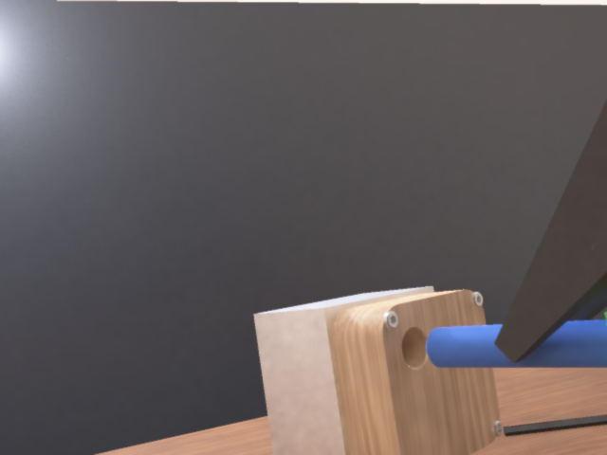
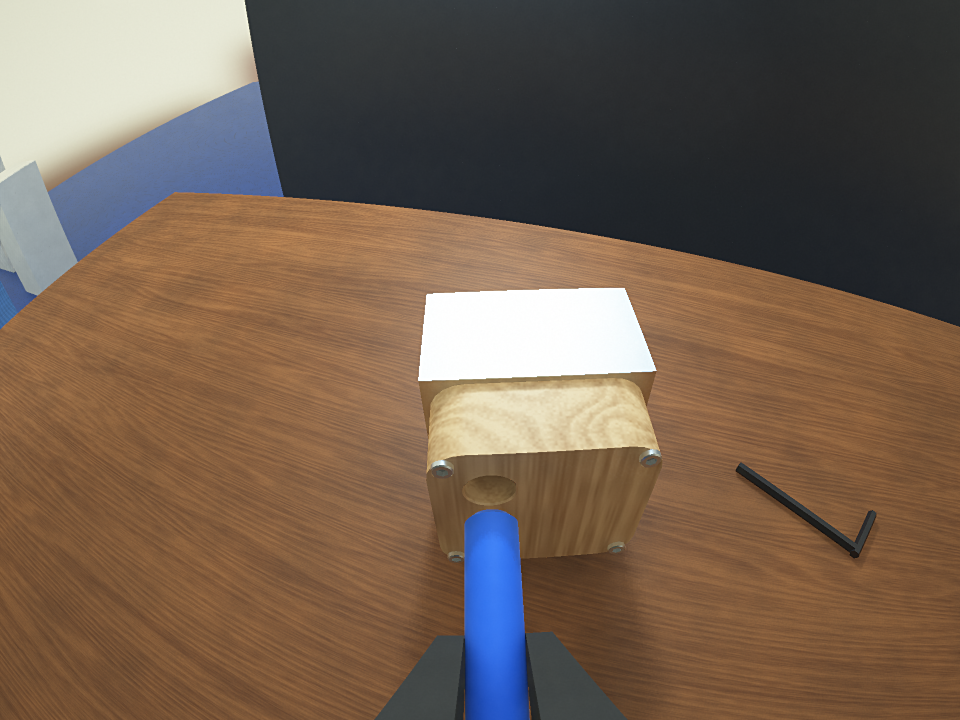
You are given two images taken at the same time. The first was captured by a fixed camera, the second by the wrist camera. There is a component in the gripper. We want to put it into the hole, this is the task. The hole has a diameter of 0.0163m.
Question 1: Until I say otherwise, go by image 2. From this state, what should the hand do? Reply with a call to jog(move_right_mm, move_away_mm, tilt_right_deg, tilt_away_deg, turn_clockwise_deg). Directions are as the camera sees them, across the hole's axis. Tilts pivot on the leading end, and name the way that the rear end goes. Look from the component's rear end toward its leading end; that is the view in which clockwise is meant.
jog(0.0, 0.0, 0, 0, 0)
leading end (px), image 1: (435, 347)
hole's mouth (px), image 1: (415, 348)
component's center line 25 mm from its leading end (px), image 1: (488, 346)
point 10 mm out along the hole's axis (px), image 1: (435, 347)
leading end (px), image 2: (491, 519)
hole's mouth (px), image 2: (490, 491)
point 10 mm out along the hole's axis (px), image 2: (491, 518)
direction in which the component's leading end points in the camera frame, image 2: [-0.02, -0.68, 0.73]
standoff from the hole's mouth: 10.1 mm
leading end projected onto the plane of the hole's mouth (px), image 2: (490, 491)
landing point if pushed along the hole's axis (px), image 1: (415, 348)
